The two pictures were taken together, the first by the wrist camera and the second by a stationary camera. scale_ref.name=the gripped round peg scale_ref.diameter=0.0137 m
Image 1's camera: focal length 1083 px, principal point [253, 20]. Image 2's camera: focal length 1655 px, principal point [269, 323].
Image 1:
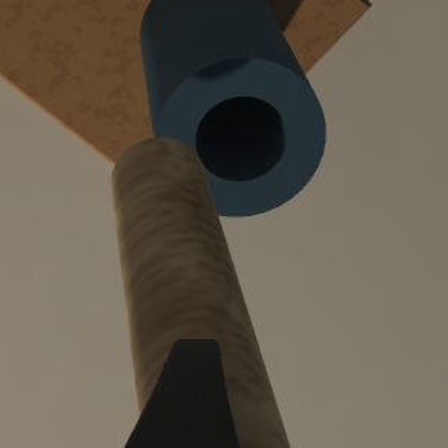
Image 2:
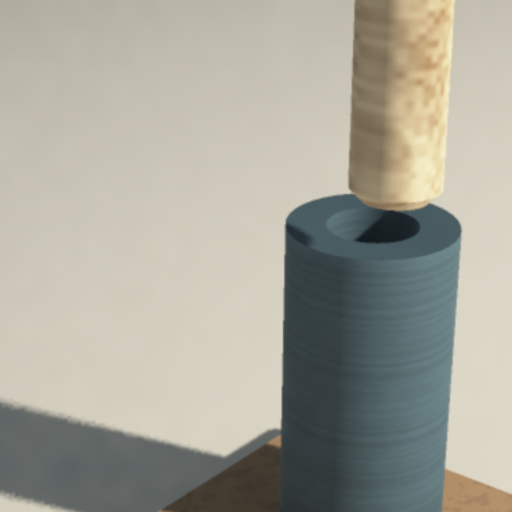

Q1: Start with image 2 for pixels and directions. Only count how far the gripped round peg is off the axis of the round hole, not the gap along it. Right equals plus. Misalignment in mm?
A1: 3.0 mm
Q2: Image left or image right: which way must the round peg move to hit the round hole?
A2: Image left
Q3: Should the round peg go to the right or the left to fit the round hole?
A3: It should go to the left.
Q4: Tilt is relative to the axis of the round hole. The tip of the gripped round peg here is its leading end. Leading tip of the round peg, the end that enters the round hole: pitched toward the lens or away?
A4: Toward the lens
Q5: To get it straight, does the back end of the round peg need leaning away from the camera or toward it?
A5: Toward the camera
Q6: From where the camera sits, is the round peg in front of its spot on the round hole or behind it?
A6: in front
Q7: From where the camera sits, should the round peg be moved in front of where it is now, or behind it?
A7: behind
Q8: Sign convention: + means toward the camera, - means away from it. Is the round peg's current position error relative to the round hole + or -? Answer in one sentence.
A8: The error is +.
